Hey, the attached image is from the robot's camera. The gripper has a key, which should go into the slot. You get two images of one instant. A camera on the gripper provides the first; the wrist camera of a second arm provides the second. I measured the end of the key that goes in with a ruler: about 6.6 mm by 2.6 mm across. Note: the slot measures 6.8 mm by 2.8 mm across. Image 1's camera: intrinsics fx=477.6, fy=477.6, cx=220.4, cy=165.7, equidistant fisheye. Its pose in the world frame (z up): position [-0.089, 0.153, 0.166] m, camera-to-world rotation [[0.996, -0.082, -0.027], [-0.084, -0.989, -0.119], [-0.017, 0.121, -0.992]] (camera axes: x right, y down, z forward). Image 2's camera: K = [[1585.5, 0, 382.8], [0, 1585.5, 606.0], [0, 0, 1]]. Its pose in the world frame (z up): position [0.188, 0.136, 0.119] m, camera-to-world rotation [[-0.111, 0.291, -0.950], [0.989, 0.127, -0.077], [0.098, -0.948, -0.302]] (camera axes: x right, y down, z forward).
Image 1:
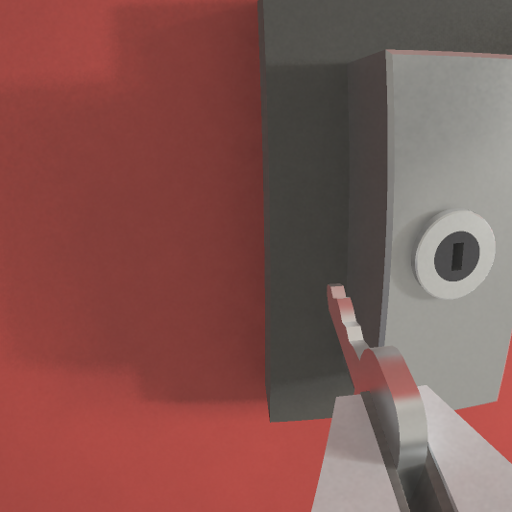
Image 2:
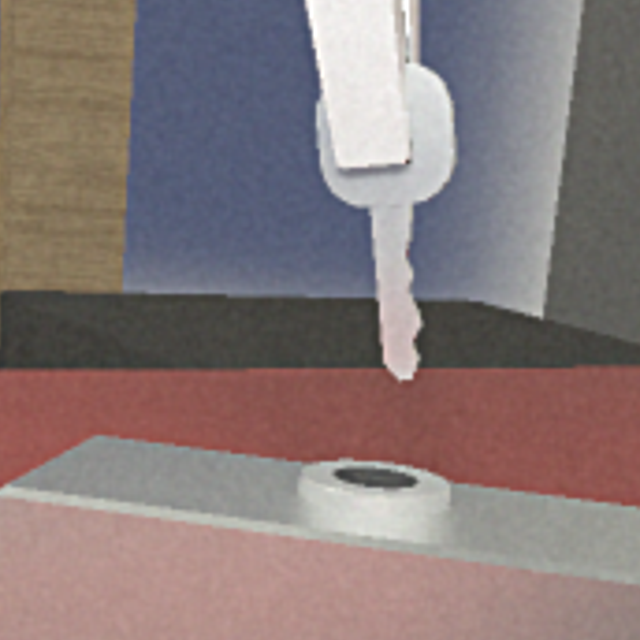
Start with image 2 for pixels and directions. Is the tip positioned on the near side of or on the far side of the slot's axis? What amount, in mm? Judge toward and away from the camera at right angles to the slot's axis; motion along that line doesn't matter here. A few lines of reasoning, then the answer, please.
Image 2: tip at x=406, y=378, slot at x=375, y=477
Image 1: tip at x=333, y=287, slot at x=457, y=256
Let g be the gap along the axis, d the offset away from image 2's camera, and s the offset to the right in image 2
s ≈ 3.2 mm
In image 2 it looks 16.6 mm out along the axis: 0.97 g + 0.22 d = 16.6
In image 1 it looks -17.4 mm out along the axis: 0.54 g - 0.63 d - 0.56 s = -17.4
Solving: g = 9.6 mm, d = 33.0 mm
=> far side, 33.0 mm

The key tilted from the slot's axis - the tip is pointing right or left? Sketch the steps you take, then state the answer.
Tip at x=406, y=378
30 mm back along its center line: x=390, y=190
If it were straight, that would be at x=426, y=190
The difference has a component of 35.2 px left
At about 6.31 px/mm, that's 35.2 / 6.31 = 5.6 mm
Its rear end leans asin(5.6 / 30) = 11° that way, so its tip points right
=> right

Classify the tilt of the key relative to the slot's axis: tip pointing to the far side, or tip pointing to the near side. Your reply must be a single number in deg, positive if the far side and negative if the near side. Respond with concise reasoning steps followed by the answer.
If it were straight, the key would be seen about 81° from end-on
It's seen about 82° from end-on
Its rear end leans 82 - 81 = 1° to the far side, so its tip points to the near side
=> -1

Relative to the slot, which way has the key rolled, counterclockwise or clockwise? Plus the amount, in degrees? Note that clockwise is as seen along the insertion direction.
0°
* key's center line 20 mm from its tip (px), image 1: x=356, y=349
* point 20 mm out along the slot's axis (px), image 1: x=499, y=285
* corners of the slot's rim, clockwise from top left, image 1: x=453, y=243, x=463, y=242, x=461, y=269, x=451, y=270
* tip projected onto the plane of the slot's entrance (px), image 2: x=400, y=435
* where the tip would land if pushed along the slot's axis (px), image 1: x=324, y=272
